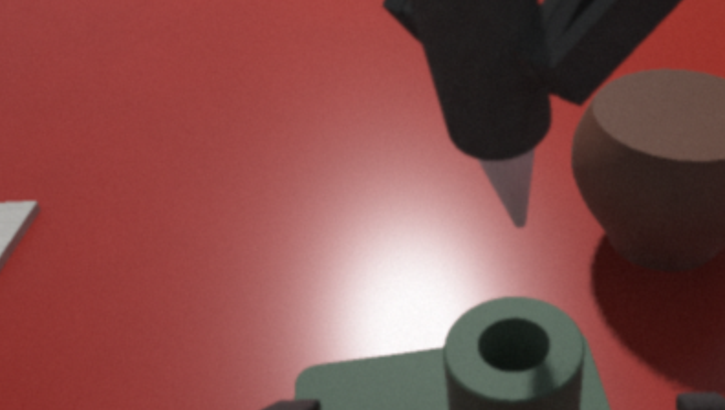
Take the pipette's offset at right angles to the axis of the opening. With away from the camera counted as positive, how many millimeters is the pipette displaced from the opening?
12.0 mm

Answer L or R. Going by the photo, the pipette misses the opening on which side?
R

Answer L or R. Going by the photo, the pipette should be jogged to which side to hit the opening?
L

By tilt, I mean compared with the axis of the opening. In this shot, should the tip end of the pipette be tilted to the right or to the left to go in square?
It should be tilted to the left.

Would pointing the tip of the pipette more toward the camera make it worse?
No
